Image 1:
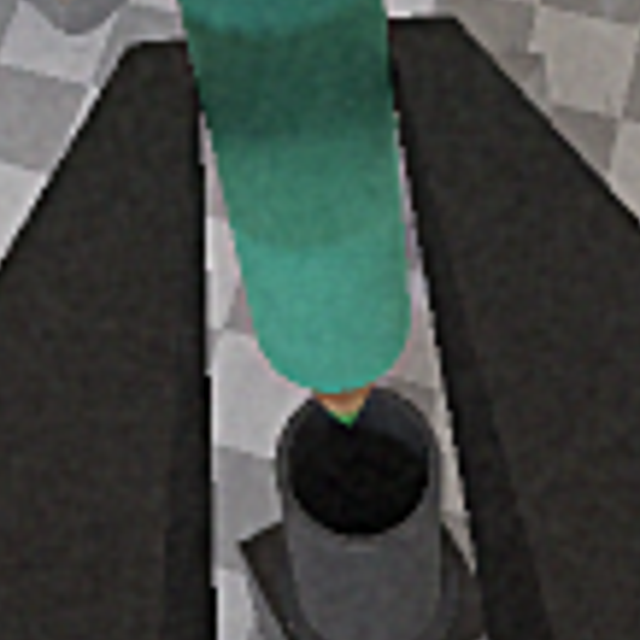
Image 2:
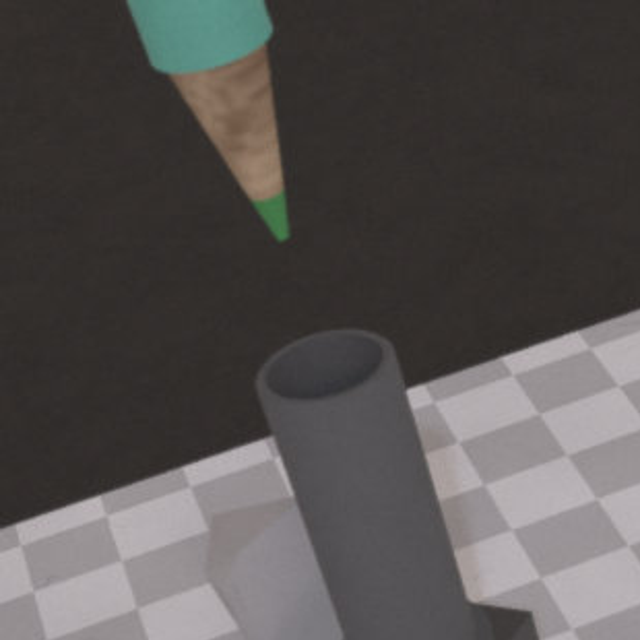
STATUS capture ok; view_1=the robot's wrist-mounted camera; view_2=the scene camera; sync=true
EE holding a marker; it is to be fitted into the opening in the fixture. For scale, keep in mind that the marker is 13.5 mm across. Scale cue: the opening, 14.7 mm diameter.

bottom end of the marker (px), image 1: (347, 417)
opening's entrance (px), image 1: (358, 463)
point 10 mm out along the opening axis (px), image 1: (355, 431)
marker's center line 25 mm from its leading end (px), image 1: (330, 308)
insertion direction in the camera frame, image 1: [0.09, 0.57, 0.82]
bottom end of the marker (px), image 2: (283, 237)
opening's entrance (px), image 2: (324, 365)
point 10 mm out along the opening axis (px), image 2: (301, 293)
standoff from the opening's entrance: 18.2 mm
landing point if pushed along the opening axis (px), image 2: (326, 371)
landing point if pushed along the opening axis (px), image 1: (353, 476)
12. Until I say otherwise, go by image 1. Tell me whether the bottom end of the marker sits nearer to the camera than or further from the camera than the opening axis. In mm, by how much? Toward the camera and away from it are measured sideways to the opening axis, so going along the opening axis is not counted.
1.3 mm nearer
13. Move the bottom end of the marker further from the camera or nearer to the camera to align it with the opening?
further
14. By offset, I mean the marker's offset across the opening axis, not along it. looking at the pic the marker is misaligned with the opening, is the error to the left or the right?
to the left
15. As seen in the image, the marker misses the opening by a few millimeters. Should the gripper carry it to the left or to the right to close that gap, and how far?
To the right, 0.6 mm
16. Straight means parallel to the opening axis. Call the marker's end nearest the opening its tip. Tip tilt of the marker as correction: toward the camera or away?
As correction, the tip should be tilted 2° away from the camera.
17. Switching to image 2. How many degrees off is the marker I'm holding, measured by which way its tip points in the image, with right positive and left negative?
2°
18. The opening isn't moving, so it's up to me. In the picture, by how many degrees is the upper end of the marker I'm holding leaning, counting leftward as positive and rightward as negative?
2°
